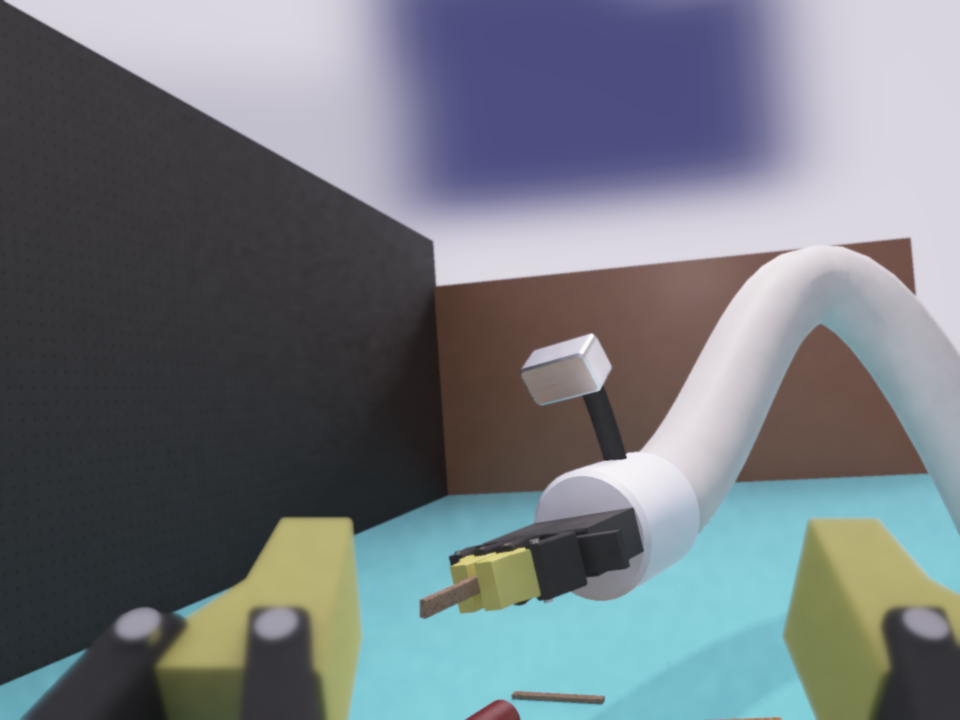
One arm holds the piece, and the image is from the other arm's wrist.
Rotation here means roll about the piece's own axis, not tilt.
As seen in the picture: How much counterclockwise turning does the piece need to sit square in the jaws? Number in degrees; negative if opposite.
15
